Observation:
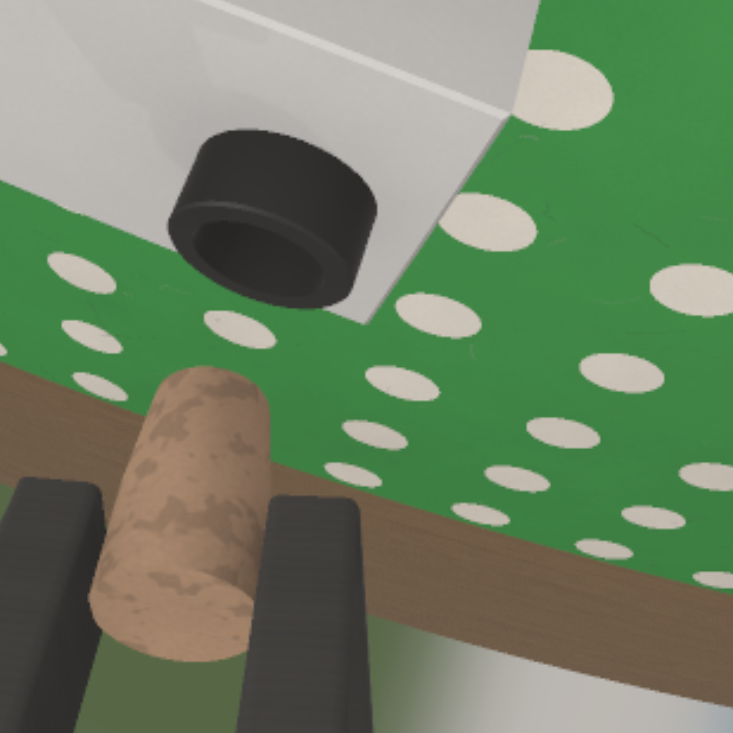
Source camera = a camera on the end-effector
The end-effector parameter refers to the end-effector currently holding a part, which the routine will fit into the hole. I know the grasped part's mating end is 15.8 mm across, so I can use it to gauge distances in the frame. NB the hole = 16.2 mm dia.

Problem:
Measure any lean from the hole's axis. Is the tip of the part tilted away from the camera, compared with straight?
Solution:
Yes

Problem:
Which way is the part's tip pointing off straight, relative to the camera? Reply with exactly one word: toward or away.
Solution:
away

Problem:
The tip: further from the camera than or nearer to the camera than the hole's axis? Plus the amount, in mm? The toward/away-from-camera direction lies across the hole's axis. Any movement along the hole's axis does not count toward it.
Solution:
Further, 3.3 mm

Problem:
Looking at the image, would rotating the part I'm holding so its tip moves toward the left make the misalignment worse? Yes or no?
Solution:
Yes

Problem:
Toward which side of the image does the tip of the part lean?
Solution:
Left
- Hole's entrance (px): [258, 260]
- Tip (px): [211, 407]
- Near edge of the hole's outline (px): [269, 230]
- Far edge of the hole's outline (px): [247, 287]
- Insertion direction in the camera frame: [0.30, -0.77, 0.57]
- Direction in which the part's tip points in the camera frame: [0.06, -0.51, 0.86]
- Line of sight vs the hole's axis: 64 degrees
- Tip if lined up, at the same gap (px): [205, 395]
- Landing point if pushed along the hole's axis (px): [262, 275]
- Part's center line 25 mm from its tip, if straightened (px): [132, 614]
